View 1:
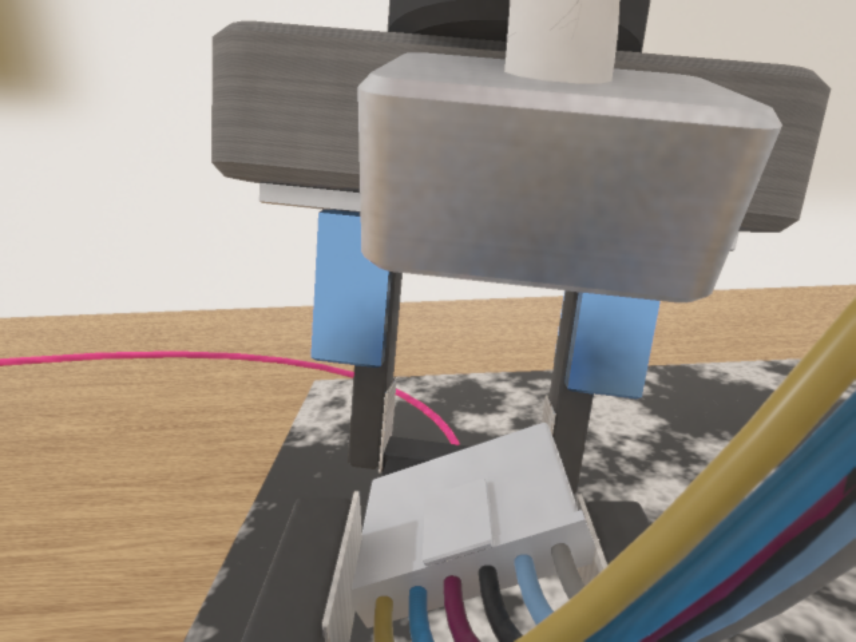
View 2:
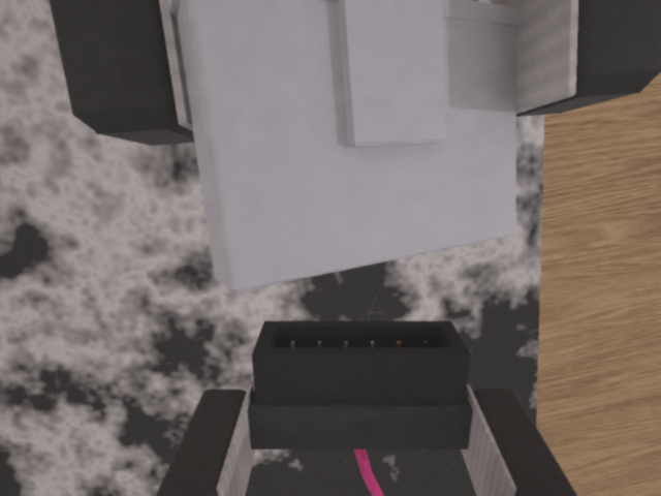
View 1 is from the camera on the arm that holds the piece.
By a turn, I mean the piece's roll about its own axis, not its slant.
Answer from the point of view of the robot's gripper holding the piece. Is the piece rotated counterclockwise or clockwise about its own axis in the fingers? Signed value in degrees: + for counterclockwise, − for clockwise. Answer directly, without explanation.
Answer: +22.8

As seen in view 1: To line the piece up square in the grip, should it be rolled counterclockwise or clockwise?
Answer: clockwise

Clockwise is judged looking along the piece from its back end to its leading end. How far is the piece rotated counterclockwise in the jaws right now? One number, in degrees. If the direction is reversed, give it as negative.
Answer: +22.8

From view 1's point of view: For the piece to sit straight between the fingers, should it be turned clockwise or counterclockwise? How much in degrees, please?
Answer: clockwise, 22.8°
